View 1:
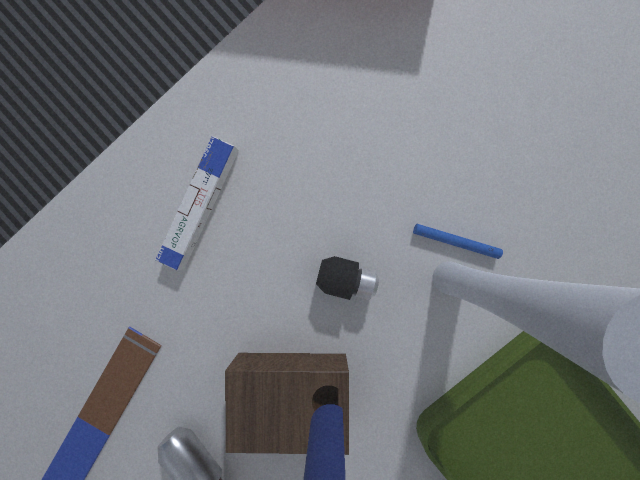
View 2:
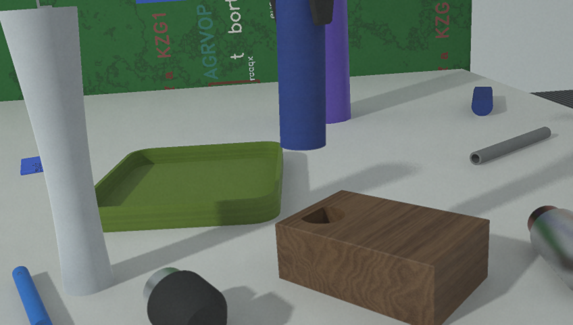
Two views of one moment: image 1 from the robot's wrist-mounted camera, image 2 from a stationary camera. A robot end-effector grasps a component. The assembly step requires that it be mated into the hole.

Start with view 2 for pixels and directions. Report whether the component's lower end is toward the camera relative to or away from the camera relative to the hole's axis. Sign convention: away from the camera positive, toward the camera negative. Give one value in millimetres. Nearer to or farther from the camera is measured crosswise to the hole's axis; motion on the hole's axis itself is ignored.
-7
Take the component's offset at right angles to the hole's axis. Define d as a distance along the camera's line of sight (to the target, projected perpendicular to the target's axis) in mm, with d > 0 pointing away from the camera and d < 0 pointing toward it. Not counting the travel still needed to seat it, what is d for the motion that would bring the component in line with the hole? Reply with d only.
7
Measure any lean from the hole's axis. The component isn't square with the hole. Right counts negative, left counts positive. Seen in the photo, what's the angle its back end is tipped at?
-2.2°
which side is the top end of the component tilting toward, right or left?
right
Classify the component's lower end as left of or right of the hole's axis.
Left
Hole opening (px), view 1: [328, 402]
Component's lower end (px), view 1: [330, 424]
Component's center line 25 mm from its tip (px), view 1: [329, 471]
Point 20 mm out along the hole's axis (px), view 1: [329, 425]
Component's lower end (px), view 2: [302, 144]
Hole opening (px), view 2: [322, 215]
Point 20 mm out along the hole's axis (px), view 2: [320, 170]
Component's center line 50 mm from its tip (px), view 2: [300, 13]
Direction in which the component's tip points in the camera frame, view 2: [0.03, 0.96, 0.29]
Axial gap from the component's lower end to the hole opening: 33 mm
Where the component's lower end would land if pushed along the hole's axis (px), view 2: [307, 222]
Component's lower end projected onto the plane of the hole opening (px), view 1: [329, 385]
